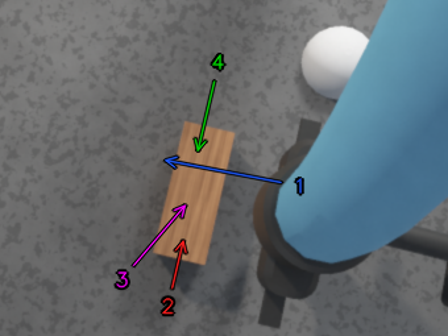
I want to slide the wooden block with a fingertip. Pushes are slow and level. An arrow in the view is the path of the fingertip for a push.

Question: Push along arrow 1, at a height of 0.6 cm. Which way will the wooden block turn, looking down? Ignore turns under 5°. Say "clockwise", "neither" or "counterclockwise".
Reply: counterclockwise
